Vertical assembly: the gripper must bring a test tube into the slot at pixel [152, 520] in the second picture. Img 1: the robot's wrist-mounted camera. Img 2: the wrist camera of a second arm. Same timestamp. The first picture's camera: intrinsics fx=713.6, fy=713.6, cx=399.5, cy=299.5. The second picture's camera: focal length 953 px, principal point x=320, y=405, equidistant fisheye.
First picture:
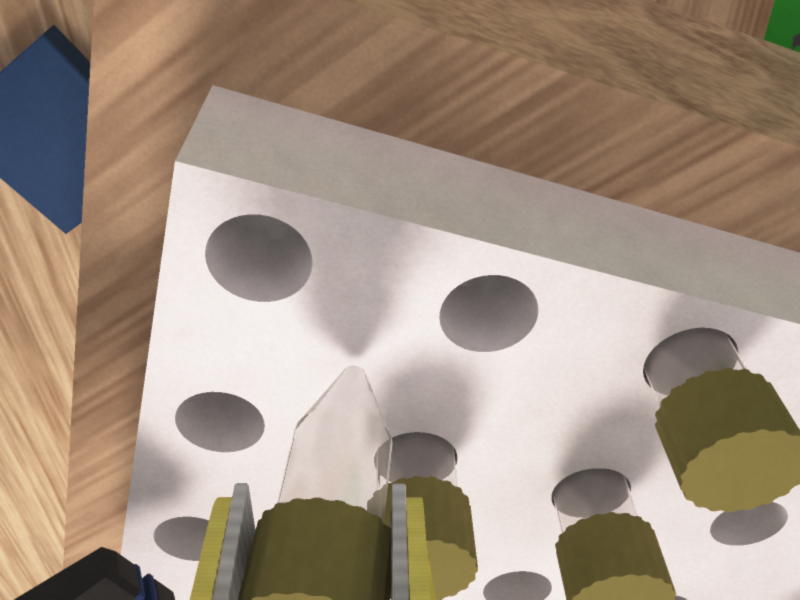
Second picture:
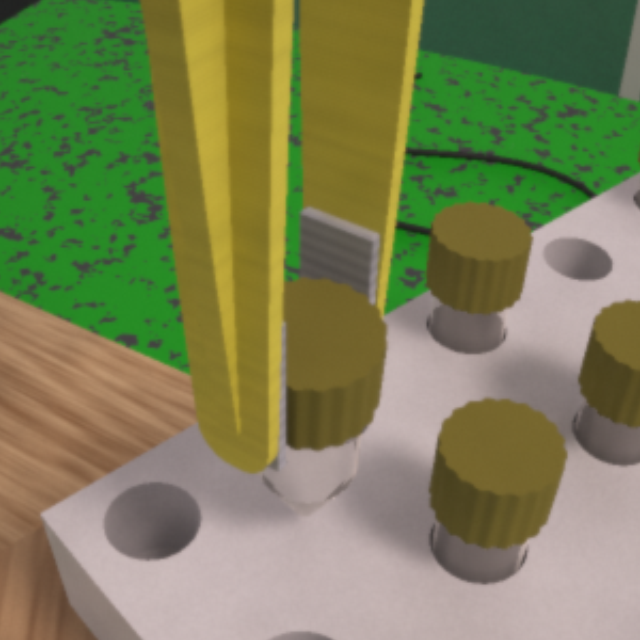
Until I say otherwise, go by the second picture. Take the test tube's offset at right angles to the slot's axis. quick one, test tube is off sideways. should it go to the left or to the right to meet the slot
to the left

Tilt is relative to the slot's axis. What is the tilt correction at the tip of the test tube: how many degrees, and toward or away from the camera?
7.5° toward the camera

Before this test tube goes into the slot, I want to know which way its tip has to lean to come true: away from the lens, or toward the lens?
Toward the lens

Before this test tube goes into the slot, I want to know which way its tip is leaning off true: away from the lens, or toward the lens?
Away from the lens
